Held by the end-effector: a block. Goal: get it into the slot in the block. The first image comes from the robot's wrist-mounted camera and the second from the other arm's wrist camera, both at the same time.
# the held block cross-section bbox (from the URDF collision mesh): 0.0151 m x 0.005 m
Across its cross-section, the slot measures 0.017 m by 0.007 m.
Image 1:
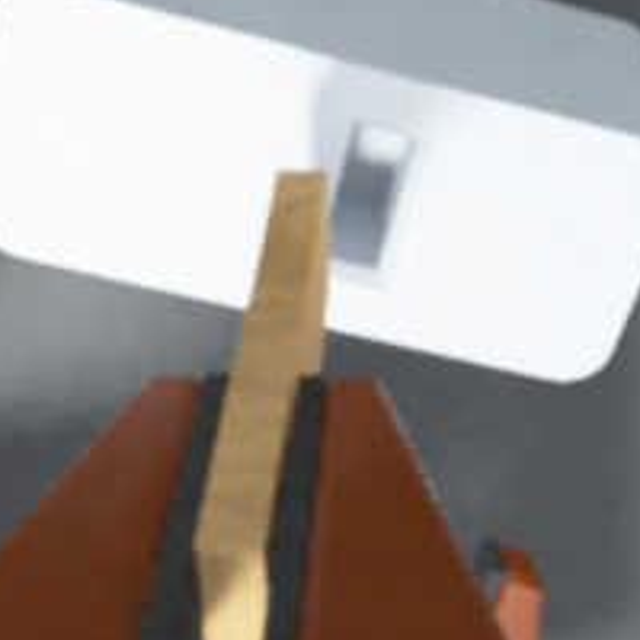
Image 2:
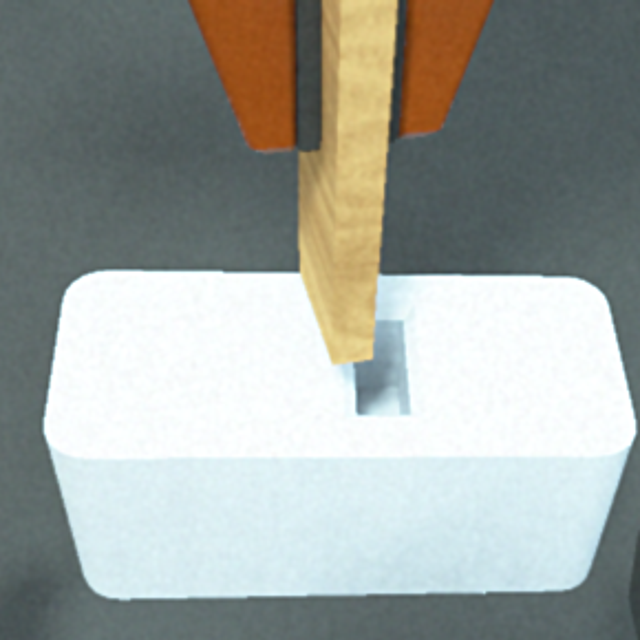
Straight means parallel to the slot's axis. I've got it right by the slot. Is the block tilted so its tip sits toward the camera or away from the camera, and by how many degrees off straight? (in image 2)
Tip away from the camera, 3.3°

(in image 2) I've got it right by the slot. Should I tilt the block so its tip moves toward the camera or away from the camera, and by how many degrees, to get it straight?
Tip toward the camera, 3.3°

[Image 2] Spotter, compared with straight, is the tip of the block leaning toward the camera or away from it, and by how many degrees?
Away from the camera, 3.3°

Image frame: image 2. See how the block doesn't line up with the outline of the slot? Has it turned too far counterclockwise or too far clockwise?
counterclockwise

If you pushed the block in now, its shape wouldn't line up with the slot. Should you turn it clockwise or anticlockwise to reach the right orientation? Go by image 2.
Turn it clockwise.

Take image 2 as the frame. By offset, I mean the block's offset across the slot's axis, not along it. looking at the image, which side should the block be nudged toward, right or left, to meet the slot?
right

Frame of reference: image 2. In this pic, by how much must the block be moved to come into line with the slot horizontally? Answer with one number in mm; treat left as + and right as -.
-5.9 mm

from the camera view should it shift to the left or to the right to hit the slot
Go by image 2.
to the right

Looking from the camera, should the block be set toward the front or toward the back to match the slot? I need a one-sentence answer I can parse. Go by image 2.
It should be set toward the back.

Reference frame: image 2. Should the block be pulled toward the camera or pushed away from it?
pushed

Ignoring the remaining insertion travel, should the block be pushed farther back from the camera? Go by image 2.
Yes.
